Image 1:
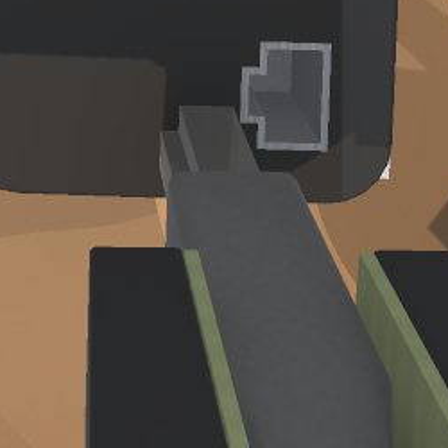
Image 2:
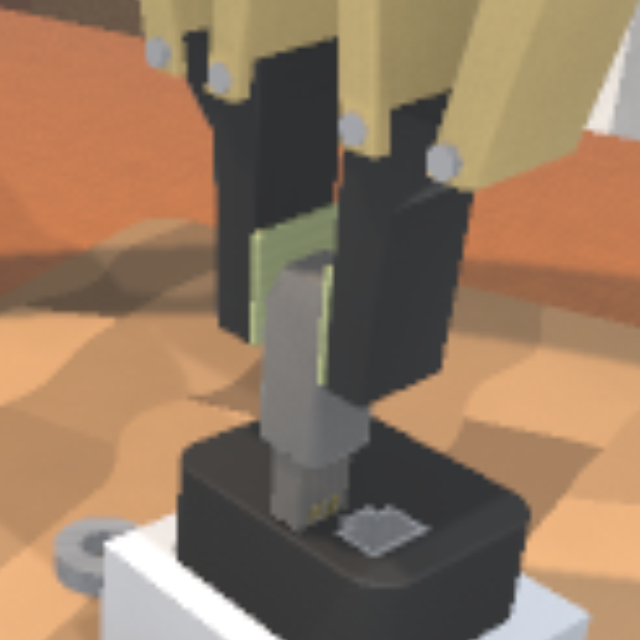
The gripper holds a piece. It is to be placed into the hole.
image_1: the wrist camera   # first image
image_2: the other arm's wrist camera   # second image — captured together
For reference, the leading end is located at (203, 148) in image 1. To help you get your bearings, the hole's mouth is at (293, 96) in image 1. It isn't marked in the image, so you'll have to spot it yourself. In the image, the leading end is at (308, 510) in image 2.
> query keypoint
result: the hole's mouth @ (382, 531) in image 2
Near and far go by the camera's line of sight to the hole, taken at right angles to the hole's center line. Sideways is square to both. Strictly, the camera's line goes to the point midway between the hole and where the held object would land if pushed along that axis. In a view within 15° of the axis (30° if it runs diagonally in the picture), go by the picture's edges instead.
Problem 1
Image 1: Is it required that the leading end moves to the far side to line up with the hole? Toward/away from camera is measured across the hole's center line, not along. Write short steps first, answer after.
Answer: Image 1: leading end at (203, 148), hole at (293, 96)
Image 2: leading end at (308, 510), hole at (382, 531)
Let g be the gap along the axis, d the offset away from image 1's camera, and s the offset to the right in image 1
s ≈ -12.9 mm
In image 1 it looks 0.4 mm out along the axis: 0.45 g + 0.88 d + 0.1 s = 0.4
In image 2 it looks 1.5 mm out along the axis: 0.84 g - 0.53 d - 0.13 s = 1.5
Solving: g = 0.8 mm, d = 1.5 mm
Answer: no
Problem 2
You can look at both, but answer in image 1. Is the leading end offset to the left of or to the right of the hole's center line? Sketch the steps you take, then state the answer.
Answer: Leading end at (203, 148), hole at (293, 96)
Gap along the axis ≈ 0.7 mm
Pushed straight in, it lands at (203, 145)
Its miss has a component of 102.9 px left
Scale that way ≈ 8.0 px/mm
Offset = 102.9 / 8.0 = 12.9 mm
Answer: left
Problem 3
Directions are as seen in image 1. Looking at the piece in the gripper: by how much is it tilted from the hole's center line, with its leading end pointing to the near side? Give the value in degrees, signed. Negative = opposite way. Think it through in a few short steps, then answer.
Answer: If it were straight, the piece would be seen about 28° from end-on
It's seen about 33° from end-on
Its tail end leans 33 - 28 = 5° to the far side, so its leading end points to the near side
Answer: 5
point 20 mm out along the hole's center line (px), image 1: (342, 181)
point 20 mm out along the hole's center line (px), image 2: (395, 428)
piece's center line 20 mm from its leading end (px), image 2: (315, 414)
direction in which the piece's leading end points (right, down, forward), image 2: [0.01, 0.86, 0.51]
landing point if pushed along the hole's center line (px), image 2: (307, 514)
